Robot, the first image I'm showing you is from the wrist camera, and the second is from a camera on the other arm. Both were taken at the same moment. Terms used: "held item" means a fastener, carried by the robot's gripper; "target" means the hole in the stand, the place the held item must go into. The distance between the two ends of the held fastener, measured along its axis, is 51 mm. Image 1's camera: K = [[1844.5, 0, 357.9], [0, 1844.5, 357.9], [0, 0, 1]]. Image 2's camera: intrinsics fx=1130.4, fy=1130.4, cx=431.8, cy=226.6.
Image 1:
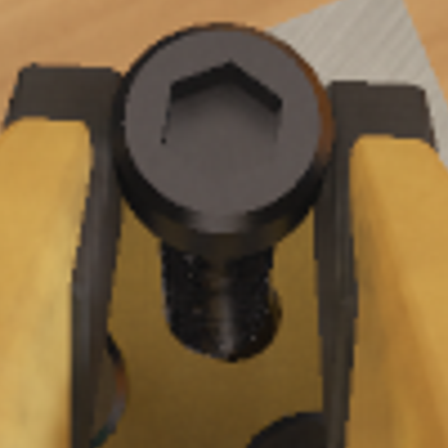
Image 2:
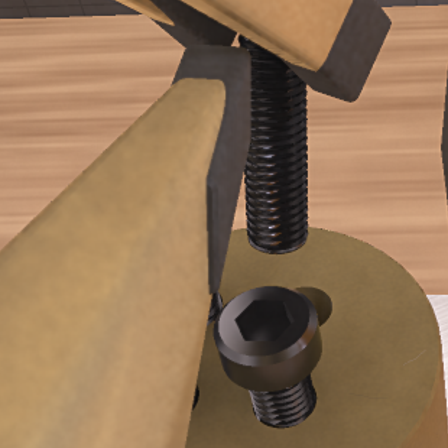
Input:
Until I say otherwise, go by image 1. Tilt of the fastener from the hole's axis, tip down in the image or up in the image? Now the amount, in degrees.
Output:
13° down
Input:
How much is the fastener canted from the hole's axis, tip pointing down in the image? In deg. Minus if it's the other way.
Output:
13
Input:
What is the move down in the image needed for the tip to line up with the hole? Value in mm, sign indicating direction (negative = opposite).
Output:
-0.2
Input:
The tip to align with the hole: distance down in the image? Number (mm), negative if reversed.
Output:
-0.2
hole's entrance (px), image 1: (232, 312)
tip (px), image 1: (214, 308)
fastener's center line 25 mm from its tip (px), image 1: (217, 230)
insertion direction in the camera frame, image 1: [-0.08, 0.01, 1.00]
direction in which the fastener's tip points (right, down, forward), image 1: [-0.09, 0.23, 0.97]
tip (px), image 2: (277, 238)
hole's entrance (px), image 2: (302, 309)
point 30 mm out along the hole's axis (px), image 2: (275, 182)
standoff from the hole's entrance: 17.1 mm
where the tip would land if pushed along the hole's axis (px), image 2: (293, 306)
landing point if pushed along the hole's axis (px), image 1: (214, 314)
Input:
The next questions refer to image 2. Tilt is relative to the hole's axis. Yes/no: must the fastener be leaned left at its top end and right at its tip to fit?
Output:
yes
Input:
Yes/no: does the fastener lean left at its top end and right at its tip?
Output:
no
